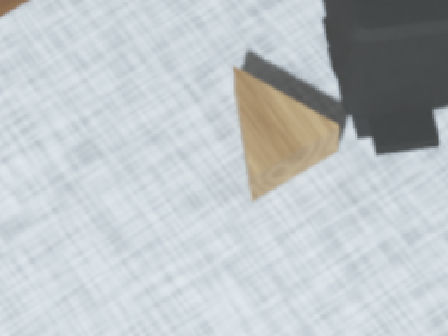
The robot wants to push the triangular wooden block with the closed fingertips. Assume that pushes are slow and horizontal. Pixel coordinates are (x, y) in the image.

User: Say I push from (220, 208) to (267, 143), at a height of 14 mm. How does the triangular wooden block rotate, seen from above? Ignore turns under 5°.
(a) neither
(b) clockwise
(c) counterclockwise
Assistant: c
